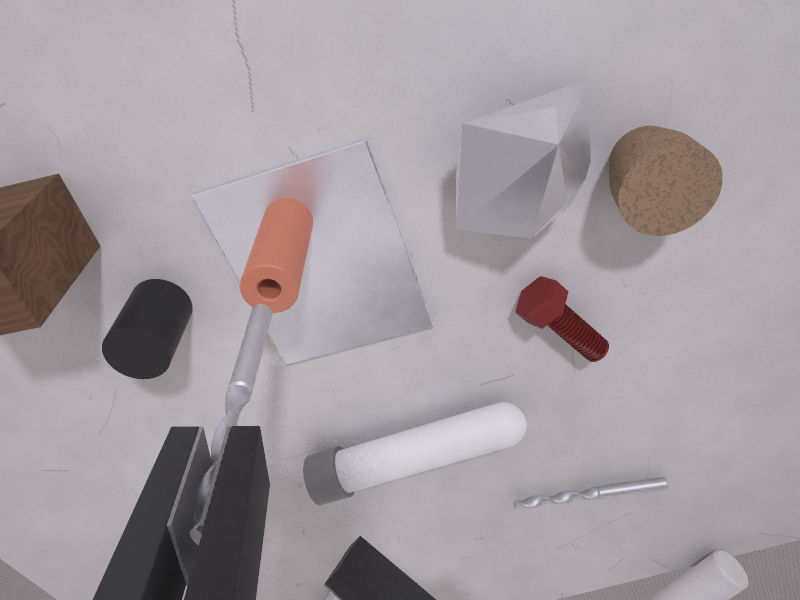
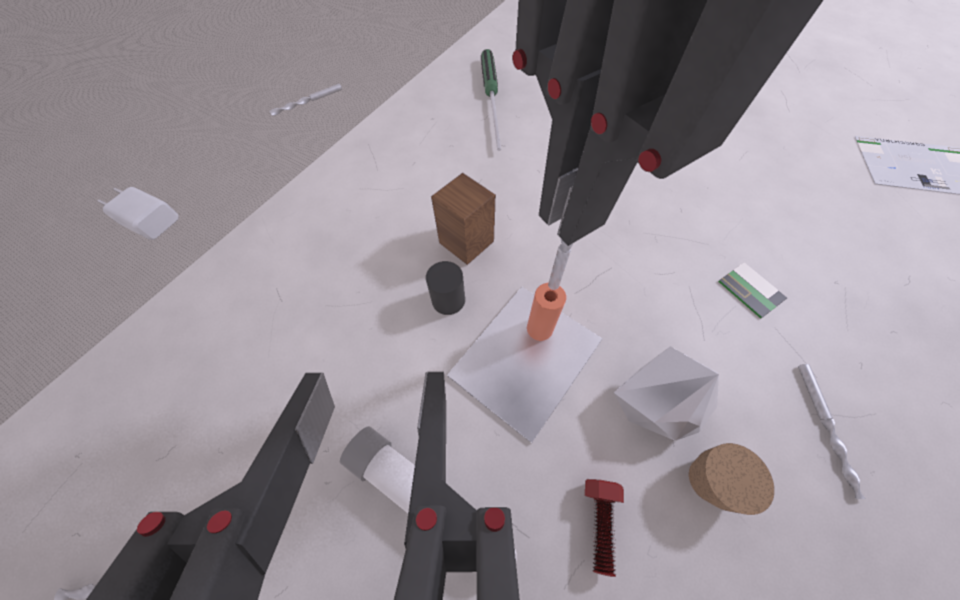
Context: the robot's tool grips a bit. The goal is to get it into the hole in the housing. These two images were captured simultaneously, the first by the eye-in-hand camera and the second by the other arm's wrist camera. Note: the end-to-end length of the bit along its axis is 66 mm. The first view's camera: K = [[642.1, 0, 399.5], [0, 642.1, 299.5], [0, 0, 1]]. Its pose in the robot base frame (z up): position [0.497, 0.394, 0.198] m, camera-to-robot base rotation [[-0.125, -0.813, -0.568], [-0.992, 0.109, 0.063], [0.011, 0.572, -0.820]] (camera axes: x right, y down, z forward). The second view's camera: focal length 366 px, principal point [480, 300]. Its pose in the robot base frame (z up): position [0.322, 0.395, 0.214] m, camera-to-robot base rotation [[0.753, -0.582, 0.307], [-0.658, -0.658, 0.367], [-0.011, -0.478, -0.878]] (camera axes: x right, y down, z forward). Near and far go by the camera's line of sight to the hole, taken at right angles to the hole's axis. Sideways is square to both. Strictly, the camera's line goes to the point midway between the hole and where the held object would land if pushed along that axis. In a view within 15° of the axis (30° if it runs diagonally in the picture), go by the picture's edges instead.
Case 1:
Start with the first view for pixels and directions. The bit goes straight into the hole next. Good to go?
Yes. It's lined up and straight, so slide it straight in.

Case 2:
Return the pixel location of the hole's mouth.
[269, 290]

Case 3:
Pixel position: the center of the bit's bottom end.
[262, 311]

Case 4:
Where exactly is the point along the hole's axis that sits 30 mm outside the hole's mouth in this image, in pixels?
[248, 363]

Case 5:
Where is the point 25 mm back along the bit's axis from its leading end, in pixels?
[243, 377]

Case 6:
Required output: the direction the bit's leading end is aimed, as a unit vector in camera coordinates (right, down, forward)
[-0.01, -0.58, 0.81]

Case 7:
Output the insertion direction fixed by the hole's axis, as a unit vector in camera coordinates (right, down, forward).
[-0.01, -0.57, 0.82]

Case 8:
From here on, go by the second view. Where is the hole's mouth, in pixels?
[550, 295]

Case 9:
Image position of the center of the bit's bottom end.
[553, 285]

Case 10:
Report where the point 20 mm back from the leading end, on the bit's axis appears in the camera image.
[560, 261]

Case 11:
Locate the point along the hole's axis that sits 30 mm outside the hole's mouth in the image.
[561, 261]

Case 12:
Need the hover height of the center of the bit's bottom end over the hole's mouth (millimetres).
9.6 mm

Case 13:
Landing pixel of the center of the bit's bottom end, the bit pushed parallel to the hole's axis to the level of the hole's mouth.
[550, 295]

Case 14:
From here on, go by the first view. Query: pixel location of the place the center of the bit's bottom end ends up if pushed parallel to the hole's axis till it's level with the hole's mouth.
[268, 290]
